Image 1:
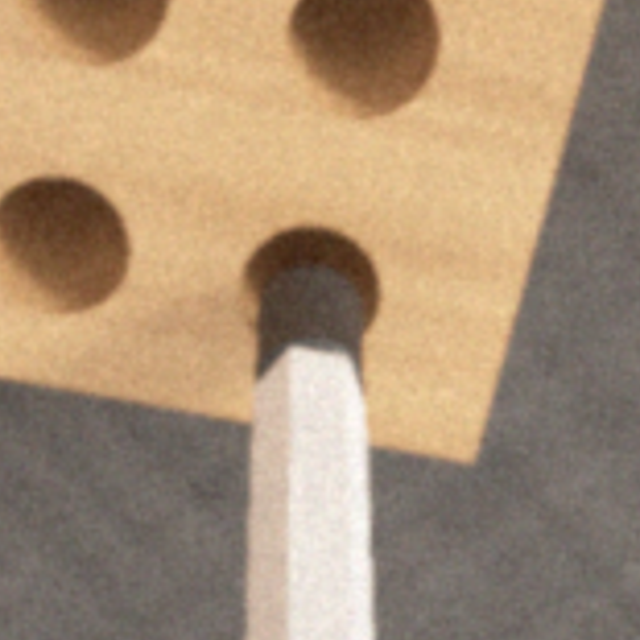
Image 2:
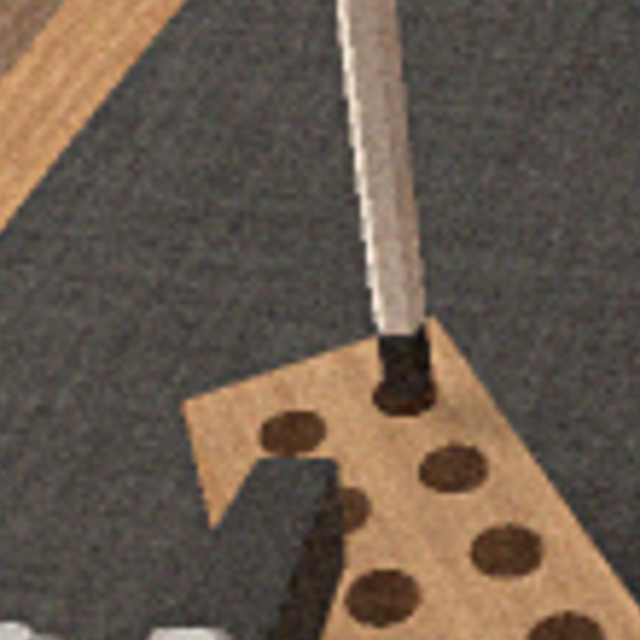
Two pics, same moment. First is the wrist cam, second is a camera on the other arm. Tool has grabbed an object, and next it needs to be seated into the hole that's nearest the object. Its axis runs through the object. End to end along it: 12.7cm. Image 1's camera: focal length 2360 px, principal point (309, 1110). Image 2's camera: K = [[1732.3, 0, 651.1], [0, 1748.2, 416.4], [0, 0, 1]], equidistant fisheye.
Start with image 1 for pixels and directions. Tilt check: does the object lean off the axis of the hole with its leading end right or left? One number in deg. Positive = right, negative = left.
0
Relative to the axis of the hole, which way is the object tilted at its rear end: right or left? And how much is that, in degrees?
0°
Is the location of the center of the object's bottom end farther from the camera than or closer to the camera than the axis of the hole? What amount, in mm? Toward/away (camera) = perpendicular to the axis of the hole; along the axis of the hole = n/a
farther, 0.5 mm
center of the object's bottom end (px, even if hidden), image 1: (309, 309)
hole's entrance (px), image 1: (309, 294)
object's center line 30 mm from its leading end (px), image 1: (309, 531)
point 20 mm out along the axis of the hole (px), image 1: (309, 434)
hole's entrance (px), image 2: (406, 394)
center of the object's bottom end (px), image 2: (408, 386)
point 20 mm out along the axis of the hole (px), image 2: (393, 289)
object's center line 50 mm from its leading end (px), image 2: (376, 102)
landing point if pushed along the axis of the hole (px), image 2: (409, 393)
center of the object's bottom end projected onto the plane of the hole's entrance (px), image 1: (309, 301)
